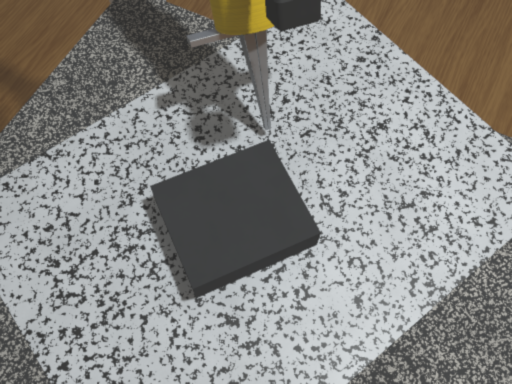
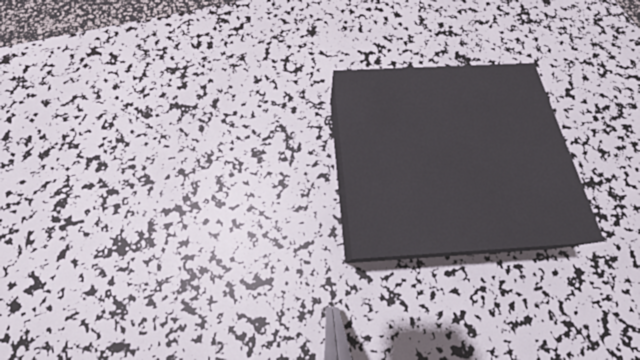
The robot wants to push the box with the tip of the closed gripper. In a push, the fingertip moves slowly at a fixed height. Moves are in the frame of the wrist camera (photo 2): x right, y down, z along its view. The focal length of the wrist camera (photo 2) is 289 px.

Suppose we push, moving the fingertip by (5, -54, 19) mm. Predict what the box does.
It slides along with almost no turn.
